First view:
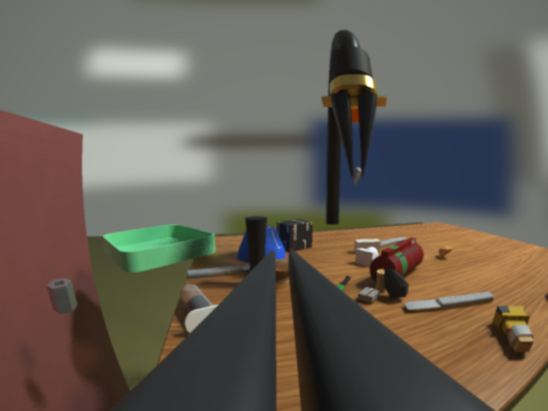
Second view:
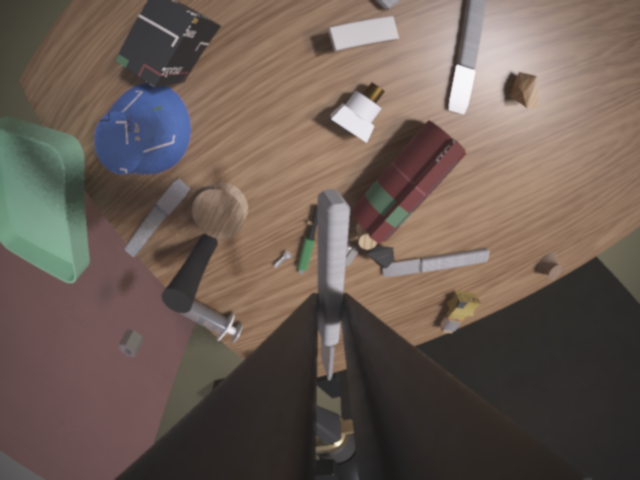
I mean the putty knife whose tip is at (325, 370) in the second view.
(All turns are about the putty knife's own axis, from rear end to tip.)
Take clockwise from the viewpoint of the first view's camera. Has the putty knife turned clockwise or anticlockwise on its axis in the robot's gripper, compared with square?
Clockwise
